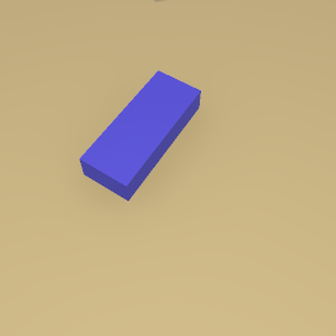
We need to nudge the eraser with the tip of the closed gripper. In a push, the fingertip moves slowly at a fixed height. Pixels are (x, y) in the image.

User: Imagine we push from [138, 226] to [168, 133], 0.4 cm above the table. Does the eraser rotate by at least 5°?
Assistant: No.
